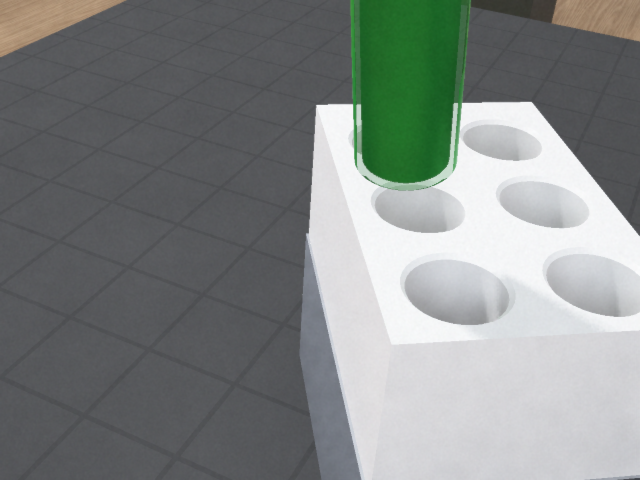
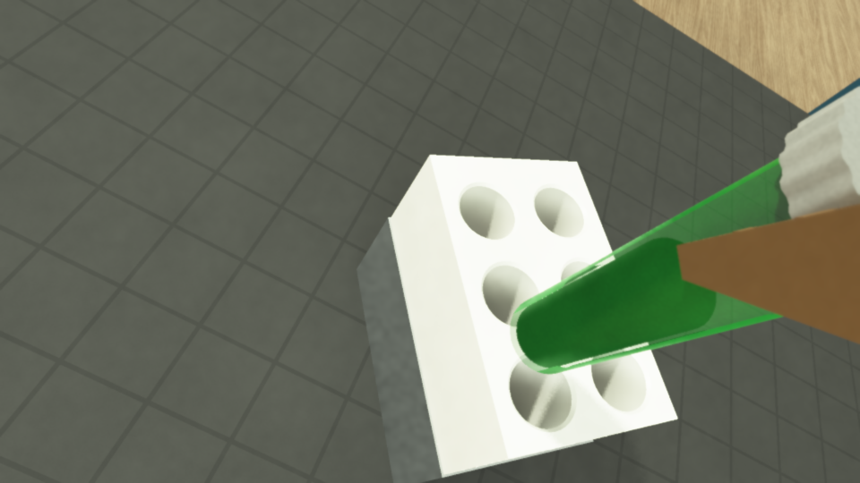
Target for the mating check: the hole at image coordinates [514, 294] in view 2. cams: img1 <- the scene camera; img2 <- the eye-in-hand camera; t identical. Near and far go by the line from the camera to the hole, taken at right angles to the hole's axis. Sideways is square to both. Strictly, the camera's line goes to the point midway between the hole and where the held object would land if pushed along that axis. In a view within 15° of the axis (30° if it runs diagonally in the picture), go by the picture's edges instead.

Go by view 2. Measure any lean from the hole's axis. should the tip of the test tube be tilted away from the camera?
no

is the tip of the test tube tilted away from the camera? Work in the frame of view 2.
yes

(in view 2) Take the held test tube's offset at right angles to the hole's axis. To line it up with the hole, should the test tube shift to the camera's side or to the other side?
the other side

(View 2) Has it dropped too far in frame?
Yes

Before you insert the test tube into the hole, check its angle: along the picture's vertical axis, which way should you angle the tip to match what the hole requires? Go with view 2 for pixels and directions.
Down

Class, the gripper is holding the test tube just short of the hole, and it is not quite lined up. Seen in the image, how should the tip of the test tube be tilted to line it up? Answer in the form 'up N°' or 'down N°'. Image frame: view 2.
down 3°

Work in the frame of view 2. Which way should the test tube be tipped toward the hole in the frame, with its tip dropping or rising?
dropping
